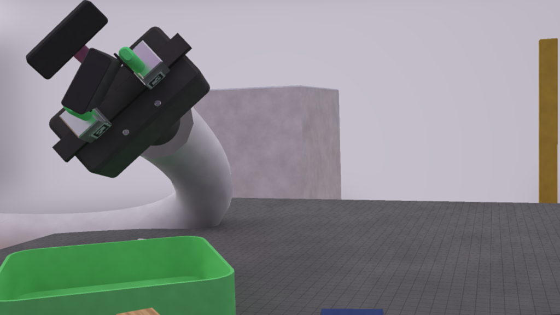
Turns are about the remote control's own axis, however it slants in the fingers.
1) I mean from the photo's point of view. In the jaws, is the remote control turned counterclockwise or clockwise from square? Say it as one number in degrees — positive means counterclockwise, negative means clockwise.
19
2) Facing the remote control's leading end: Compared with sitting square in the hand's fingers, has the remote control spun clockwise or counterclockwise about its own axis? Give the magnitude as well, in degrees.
counterclockwise, 19°
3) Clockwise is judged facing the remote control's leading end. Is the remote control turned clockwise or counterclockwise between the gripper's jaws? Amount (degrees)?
counterclockwise, 19°
